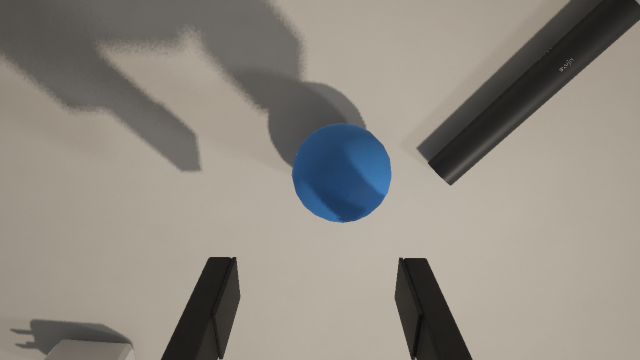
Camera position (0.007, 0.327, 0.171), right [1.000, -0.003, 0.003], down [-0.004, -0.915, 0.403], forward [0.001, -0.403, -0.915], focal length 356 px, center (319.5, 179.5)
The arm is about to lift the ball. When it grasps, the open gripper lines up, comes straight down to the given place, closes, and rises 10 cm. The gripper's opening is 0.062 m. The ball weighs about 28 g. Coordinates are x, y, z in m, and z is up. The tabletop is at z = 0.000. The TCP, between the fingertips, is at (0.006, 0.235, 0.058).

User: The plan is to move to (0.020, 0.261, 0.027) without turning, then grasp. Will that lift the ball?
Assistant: Yes.

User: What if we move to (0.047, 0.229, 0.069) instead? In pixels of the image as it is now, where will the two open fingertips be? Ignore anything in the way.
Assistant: (345, 310) and (511, 310)

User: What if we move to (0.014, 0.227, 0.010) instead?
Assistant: (274, 229) and (391, 229)
